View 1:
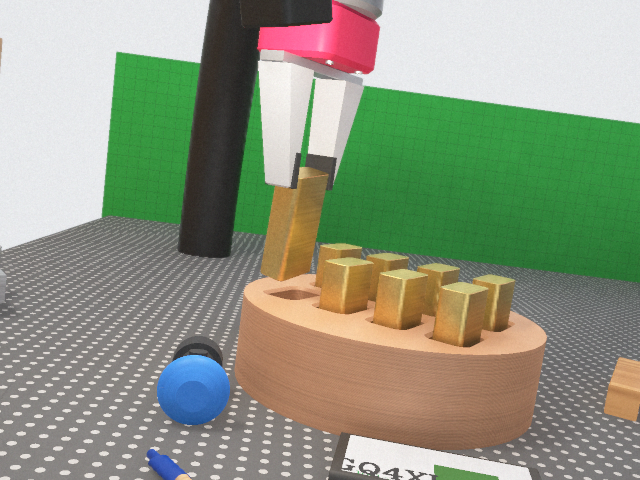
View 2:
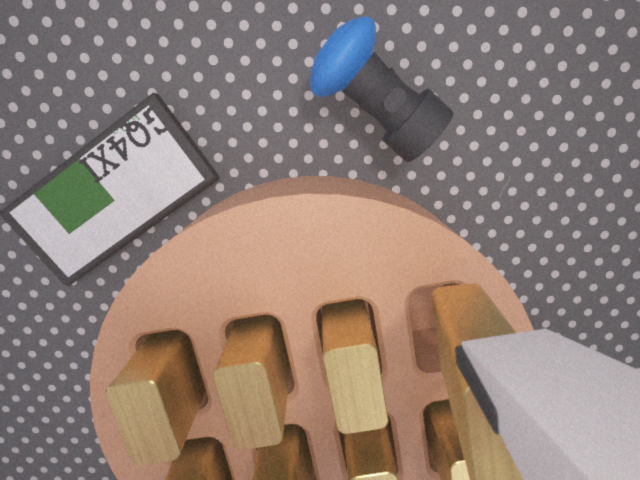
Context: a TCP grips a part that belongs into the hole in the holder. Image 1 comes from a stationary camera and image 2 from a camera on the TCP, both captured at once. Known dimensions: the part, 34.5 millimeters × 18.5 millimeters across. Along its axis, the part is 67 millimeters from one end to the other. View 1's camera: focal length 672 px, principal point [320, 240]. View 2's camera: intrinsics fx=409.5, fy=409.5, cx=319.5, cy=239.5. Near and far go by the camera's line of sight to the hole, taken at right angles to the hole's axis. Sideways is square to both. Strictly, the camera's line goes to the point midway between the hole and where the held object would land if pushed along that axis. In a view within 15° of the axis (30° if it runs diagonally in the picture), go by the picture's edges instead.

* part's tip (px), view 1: [285, 271]
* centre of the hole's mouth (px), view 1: [294, 292]
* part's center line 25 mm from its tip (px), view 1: [292, 236]
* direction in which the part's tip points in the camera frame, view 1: [-0.19, 0.93, 0.31]
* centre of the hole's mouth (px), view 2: [442, 332]
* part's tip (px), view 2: [461, 329]
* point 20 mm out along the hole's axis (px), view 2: [458, 359]
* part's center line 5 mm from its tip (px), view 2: [464, 335]
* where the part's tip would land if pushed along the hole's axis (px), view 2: [449, 312]
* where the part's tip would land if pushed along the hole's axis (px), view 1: [282, 292]
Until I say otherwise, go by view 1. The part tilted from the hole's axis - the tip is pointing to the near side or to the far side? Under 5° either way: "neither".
far side
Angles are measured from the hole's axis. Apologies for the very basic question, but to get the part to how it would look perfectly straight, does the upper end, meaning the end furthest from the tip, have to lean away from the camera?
Yes
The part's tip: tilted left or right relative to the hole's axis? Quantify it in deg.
3° left
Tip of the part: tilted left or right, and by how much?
Left by 3°
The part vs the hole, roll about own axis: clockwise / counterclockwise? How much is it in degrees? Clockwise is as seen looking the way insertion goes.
0°
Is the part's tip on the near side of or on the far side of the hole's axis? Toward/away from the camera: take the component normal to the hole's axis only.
near side
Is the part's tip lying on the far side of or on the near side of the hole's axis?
near side
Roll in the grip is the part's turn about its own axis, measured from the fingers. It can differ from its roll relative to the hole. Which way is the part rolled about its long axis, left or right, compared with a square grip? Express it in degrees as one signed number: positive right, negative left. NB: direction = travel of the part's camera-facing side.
1
